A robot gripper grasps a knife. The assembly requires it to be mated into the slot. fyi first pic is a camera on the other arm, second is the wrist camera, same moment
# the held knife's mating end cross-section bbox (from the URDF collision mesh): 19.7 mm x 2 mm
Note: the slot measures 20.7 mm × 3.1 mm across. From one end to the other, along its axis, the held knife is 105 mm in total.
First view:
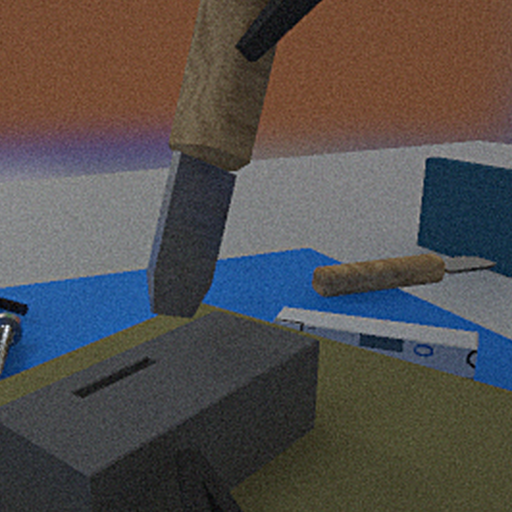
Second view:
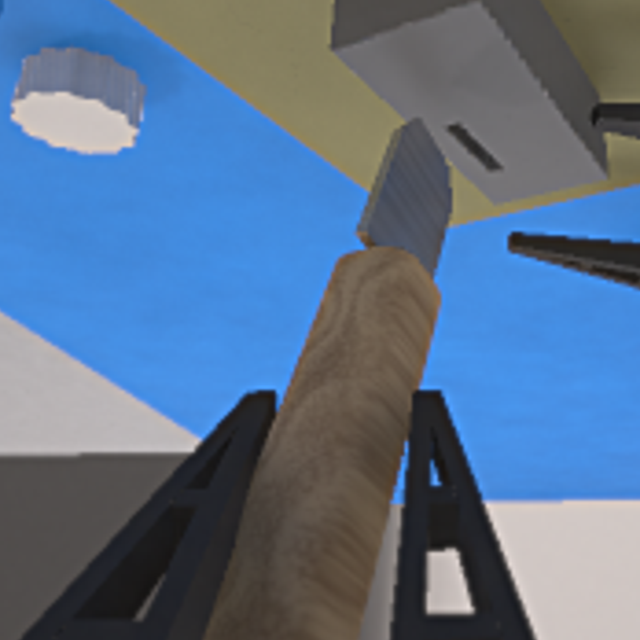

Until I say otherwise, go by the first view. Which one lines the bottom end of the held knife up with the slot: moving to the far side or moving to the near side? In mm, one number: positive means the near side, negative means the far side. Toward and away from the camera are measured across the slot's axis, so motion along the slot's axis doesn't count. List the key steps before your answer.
The first view: leading end at (172, 315), slot at (117, 375)
The second view: leading end at (433, 142), slot at (475, 149)
Let g be the gap along the axis, d the offset away from the first view's camera, and s the offset to the right in the first view
s ≈ 11.6 mm
In the first view it looks 11.9 mm out along the axis: 0.89 g + 0.45 d - 0.02 s = 11.9
In the second view it looks -7.9 mm across the axis (right is positive): -0.95 d + 0.32 s = -7.9
Solving: g = 7.5 mm, d = 12.2 mm
Answer: 12.2

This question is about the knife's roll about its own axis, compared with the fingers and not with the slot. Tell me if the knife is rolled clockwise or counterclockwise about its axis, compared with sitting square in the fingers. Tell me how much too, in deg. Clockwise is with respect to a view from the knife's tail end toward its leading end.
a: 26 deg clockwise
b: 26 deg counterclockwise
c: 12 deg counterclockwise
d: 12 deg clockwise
b

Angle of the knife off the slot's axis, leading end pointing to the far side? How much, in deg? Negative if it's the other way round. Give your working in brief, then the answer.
If it were straight, the knife would be seen about 68° from end-on
It's seen about 85° from end-on
Its tail end leans 85 - 68 = 17° to the far side, so its leading end points to the near side
Answer: -17

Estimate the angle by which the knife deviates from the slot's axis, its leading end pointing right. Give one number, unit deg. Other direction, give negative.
-15

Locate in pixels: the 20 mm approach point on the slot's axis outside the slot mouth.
(112, 279)

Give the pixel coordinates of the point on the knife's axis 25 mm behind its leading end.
(198, 199)

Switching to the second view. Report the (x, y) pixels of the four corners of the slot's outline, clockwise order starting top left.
(445, 127), (459, 123), (503, 169), (490, 172)

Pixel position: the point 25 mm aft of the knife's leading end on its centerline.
(402, 239)

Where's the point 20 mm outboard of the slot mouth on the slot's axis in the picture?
(476, 237)

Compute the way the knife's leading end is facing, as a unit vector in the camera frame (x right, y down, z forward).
[0.15, -0.68, 0.72]

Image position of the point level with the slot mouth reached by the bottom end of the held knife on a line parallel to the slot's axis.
(433, 109)

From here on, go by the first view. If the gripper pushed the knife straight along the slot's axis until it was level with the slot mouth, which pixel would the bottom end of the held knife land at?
(172, 347)
